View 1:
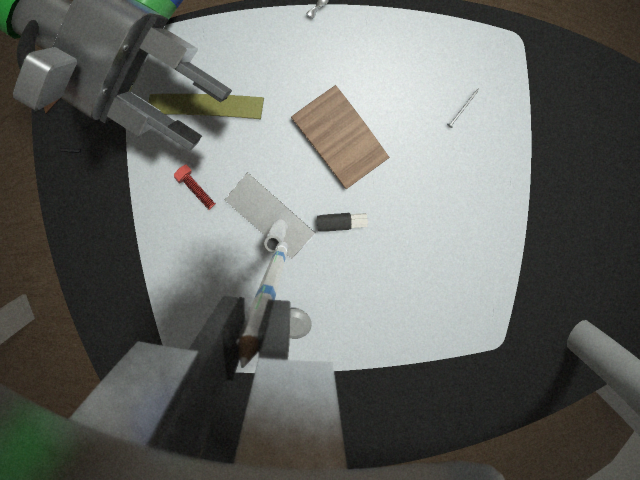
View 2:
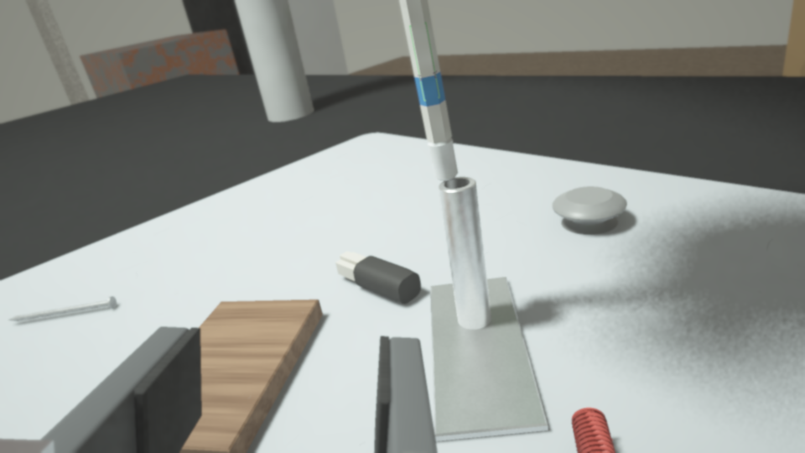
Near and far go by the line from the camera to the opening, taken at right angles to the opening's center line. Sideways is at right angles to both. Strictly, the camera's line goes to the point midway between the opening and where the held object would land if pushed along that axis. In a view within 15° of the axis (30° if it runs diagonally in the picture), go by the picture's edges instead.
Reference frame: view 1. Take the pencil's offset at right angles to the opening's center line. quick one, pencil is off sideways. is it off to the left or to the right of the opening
to the right
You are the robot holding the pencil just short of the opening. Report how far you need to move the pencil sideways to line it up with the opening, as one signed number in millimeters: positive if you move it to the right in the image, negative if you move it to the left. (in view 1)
-8 mm
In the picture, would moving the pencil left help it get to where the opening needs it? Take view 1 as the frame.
Yes
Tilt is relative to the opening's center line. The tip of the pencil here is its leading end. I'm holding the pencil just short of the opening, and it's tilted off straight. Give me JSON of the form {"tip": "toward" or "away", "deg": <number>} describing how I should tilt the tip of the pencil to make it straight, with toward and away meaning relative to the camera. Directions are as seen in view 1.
{"tip": "toward", "deg": 3.2}
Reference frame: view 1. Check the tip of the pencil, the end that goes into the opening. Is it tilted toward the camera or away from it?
Away from it
